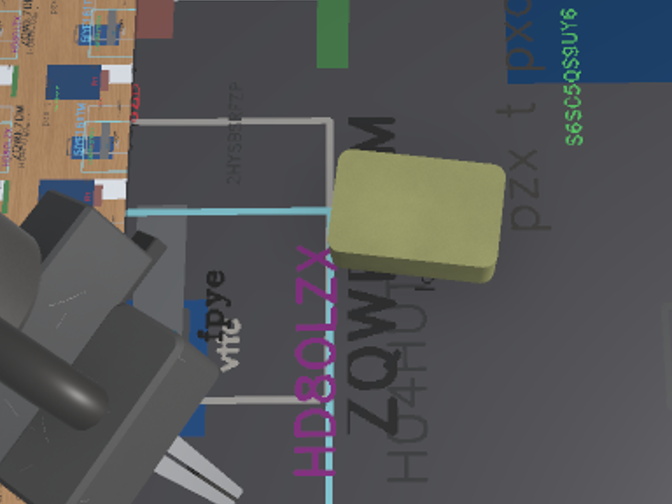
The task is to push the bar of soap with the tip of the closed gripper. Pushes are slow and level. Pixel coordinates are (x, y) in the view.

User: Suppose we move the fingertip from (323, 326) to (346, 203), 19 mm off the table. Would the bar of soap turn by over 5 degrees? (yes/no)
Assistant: yes
